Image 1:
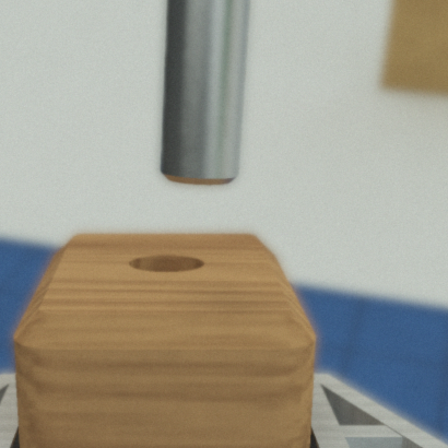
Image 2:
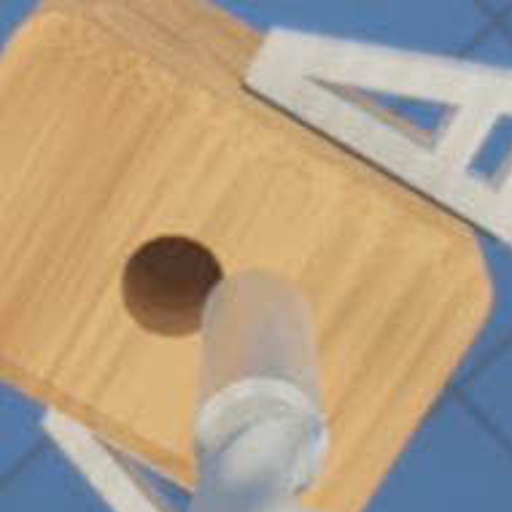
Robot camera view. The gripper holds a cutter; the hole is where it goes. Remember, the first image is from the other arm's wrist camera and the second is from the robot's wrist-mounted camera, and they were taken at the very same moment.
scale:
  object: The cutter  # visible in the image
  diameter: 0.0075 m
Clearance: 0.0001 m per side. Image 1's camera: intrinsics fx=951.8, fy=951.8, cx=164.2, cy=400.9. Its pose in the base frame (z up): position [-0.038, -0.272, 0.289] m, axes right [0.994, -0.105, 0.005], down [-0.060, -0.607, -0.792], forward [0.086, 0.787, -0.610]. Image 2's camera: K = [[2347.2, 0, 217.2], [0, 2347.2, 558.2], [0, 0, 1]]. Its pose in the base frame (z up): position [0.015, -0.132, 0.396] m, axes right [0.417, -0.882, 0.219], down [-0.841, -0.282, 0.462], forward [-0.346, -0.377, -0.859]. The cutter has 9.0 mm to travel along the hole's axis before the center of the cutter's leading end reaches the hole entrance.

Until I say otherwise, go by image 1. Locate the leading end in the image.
(199, 181)

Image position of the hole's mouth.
(166, 263)

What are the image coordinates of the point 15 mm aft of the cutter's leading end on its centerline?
(208, 6)

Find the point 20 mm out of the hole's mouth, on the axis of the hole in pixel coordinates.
(166, 53)

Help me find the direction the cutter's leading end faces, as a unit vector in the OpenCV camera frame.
[-0.04, 0.93, 0.36]

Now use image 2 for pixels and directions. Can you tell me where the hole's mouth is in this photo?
(172, 286)

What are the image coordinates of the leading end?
(256, 320)

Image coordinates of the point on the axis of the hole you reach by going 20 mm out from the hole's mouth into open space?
(158, 359)

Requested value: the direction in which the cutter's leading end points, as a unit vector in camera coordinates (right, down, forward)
[0.01, -0.31, 0.95]

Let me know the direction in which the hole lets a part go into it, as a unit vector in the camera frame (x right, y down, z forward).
[0.03, -0.34, 0.94]

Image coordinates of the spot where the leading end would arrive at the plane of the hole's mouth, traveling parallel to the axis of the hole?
(258, 289)

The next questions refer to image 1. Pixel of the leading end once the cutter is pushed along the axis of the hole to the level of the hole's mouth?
(197, 276)

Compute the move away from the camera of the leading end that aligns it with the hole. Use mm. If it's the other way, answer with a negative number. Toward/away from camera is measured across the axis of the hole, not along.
5

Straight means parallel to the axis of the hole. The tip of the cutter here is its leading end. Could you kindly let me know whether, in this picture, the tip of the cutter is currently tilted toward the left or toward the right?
The tip is tilted toward the left.

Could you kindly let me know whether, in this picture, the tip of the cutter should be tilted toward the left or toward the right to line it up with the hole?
The tip should be tilted toward the right.

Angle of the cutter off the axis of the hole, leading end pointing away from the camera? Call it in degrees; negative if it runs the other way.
0

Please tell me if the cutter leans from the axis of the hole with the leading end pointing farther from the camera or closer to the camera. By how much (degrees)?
0 degrees

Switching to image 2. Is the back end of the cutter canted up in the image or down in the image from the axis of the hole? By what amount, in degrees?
Up, 2 degrees

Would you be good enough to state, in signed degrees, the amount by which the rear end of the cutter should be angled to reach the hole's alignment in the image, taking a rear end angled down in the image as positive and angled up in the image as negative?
+2°
